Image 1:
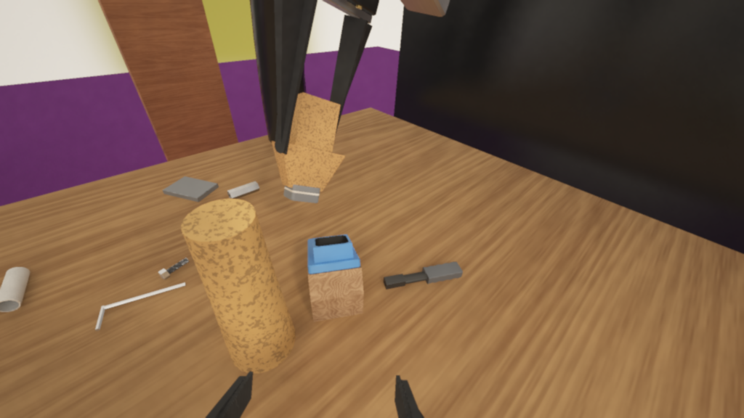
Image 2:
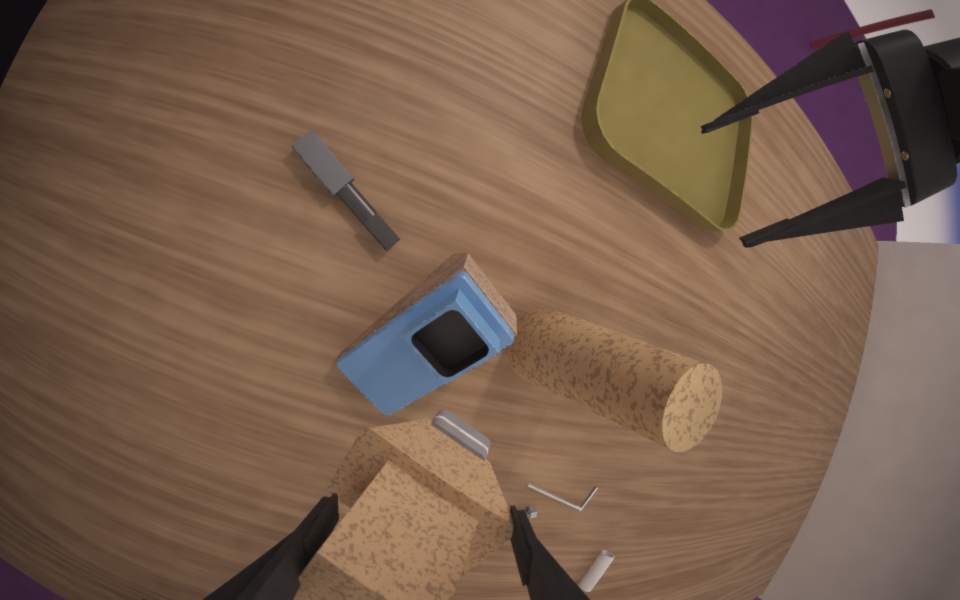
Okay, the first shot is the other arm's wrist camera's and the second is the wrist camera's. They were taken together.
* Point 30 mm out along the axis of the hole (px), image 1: [328, 208]

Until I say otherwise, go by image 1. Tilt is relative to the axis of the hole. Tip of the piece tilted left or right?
Left

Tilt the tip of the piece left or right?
Right
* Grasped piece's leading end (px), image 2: [452, 443]

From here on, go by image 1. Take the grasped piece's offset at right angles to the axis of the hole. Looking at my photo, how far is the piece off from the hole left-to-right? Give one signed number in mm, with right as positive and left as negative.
-23.7 mm
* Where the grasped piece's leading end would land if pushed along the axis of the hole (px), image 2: [461, 389]
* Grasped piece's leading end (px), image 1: [300, 199]

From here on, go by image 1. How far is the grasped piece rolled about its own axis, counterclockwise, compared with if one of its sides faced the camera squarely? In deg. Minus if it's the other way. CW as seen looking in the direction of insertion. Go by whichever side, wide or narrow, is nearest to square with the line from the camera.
21
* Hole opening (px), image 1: [331, 240]

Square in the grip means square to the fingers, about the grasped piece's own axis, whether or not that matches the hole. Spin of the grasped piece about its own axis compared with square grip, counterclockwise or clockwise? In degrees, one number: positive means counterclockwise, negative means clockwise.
-30
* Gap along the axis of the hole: 38.7 mm
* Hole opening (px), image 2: [449, 345]
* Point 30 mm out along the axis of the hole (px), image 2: [440, 382]
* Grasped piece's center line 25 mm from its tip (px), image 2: [434, 476]
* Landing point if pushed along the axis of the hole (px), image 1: [305, 240]
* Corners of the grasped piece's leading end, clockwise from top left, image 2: [443, 407], [492, 440], [461, 475], [415, 444]
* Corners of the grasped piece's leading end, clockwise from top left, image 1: [283, 195], [308, 198], [318, 203], [291, 200]

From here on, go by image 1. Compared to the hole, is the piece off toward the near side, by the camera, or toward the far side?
Toward the far side, 11.2 mm.

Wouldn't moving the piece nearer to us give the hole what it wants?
Yes
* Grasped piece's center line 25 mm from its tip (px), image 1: [305, 172]

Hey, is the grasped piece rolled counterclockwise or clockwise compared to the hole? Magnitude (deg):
21 degrees counterclockwise

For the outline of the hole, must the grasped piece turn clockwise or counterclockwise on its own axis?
Clockwise
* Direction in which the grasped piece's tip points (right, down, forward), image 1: [-0.19, 0.97, 0.12]

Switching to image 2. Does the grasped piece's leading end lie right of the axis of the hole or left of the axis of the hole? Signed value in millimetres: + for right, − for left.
10.0

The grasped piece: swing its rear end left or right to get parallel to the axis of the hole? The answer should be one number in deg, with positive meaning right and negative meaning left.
11
